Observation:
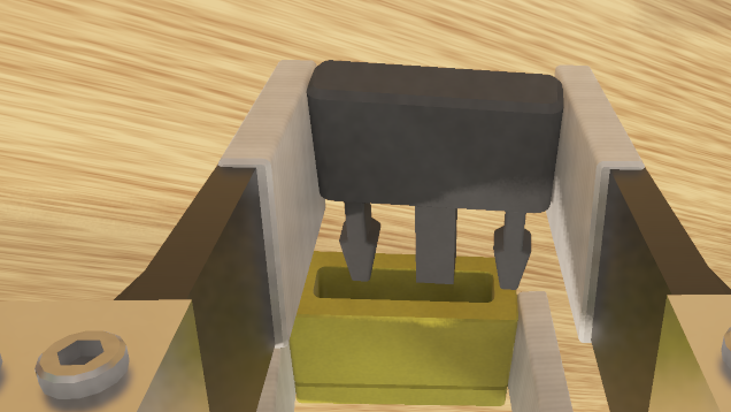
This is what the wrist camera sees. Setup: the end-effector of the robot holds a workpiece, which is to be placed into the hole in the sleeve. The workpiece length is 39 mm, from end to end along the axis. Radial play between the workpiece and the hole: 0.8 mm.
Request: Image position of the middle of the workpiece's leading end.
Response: (436, 271)

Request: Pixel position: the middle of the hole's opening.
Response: (405, 284)

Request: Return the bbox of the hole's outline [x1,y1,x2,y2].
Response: [311, 265, 495, 303]

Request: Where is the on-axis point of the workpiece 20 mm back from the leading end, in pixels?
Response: (436, 184)

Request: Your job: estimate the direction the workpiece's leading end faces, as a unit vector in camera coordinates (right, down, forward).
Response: [-0.07, 0.75, 0.65]

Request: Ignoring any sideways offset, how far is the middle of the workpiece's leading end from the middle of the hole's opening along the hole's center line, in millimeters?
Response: 10 mm

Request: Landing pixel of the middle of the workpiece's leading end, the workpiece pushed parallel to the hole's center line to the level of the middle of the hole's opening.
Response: (434, 308)

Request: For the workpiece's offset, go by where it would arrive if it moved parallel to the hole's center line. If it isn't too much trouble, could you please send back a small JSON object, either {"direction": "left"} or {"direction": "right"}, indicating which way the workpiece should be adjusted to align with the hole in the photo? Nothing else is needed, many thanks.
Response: {"direction": "left"}

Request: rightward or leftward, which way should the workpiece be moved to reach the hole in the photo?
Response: leftward

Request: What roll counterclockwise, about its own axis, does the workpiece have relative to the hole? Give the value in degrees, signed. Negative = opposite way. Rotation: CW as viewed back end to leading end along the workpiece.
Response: -4

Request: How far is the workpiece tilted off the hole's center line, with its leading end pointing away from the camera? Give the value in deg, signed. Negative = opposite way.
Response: 1

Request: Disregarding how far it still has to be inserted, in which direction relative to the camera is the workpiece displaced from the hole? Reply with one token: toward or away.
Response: toward

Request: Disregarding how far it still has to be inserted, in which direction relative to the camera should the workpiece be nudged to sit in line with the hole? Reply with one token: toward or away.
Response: away

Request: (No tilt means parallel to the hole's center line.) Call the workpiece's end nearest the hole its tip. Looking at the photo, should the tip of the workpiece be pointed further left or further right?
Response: It should be pointed further left.

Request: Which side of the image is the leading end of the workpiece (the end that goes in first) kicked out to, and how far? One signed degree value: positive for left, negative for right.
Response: -2°

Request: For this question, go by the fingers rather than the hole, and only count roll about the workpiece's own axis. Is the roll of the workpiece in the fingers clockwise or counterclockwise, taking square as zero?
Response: clockwise
